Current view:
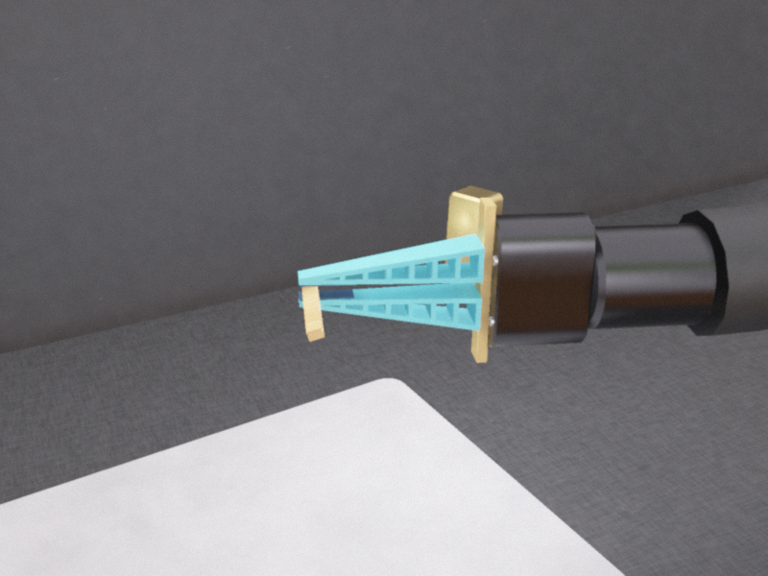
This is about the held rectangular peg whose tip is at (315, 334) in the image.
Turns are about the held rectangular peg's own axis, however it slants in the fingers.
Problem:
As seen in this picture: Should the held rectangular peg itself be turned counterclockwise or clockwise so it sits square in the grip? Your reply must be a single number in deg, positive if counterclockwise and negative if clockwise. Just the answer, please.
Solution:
-15
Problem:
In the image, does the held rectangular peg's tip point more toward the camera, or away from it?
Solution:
toward
